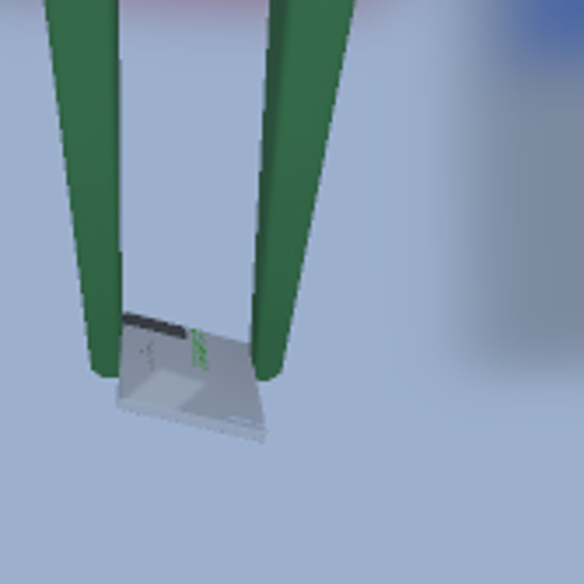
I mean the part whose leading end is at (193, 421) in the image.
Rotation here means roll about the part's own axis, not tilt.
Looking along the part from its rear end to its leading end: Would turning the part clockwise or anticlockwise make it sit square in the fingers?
clockwise
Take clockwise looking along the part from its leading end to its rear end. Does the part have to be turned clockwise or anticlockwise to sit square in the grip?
anticlockwise
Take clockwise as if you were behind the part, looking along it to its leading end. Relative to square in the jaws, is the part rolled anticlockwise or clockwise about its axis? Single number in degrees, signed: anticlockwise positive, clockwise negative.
14.4
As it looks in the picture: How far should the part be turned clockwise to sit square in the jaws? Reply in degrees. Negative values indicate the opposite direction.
-14.4
